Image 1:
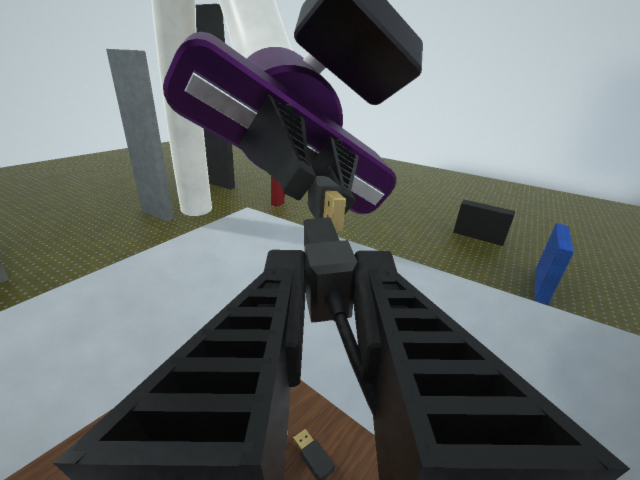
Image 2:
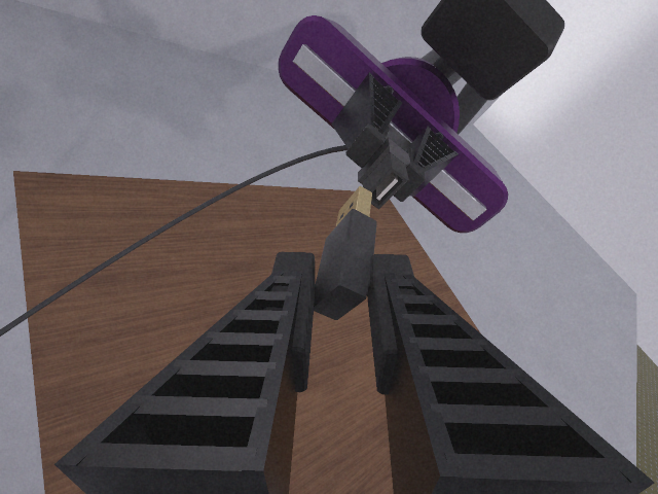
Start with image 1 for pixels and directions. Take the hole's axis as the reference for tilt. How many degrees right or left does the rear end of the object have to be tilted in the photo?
7° right.
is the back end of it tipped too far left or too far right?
left
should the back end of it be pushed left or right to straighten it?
right
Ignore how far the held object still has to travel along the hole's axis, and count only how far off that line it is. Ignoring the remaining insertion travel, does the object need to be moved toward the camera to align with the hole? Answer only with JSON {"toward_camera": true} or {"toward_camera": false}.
{"toward_camera": true}
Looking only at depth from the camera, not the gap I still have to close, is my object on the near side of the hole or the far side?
It's on the far side.
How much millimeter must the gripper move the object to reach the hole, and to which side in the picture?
9.2 mm to the left
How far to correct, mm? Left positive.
9.2 mm
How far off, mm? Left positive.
-9.2 mm
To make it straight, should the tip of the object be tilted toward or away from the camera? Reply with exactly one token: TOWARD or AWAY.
AWAY
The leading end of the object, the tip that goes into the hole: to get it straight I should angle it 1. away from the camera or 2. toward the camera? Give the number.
1
